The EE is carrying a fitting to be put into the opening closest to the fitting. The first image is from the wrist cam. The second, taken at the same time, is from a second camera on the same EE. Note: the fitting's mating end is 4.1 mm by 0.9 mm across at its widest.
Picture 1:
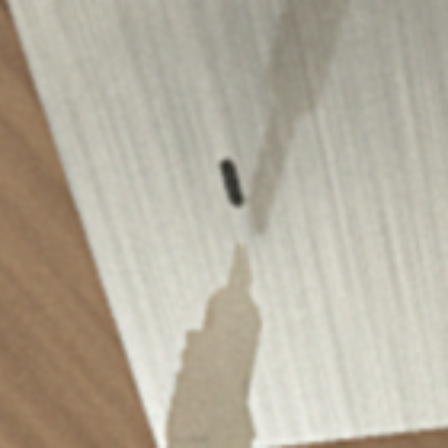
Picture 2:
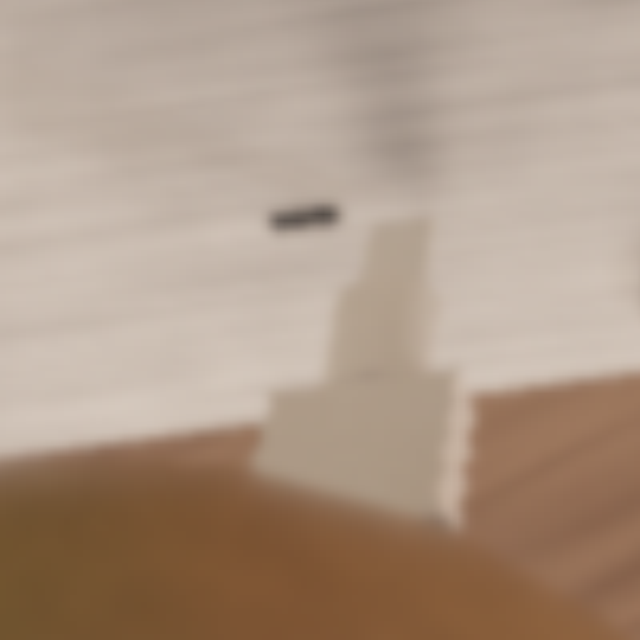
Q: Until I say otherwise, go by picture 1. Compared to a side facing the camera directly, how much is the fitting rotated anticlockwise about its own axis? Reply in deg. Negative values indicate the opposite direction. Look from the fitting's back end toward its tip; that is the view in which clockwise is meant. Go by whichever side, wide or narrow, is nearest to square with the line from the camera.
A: 21
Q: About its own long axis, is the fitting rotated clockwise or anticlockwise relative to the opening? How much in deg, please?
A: clockwise, 1°
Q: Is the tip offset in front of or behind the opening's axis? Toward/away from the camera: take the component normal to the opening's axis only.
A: behind
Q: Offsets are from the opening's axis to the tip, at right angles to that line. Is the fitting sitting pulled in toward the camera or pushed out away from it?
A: Pushed out away from the camera, 5.9 mm.
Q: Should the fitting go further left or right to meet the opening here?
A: left
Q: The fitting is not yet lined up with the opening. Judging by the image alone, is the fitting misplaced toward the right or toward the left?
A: Toward the right
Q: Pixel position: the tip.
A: [244, 261]
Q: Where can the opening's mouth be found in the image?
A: [231, 183]
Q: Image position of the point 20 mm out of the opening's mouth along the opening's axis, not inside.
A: [206, 306]
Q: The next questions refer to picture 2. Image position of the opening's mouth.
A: [303, 218]
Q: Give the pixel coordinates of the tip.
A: [403, 226]
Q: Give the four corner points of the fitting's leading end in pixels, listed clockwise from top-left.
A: [368, 224], [434, 216], [437, 228], [372, 236]
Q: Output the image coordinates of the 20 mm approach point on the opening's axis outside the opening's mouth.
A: [259, 404]
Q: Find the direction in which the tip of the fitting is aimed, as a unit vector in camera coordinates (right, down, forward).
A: [-0.02, -0.68, 0.73]
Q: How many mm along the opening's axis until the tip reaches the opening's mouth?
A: 2.3 mm
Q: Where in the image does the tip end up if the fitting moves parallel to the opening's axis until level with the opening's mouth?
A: [406, 206]
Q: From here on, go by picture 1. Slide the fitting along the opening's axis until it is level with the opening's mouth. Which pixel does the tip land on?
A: [246, 248]
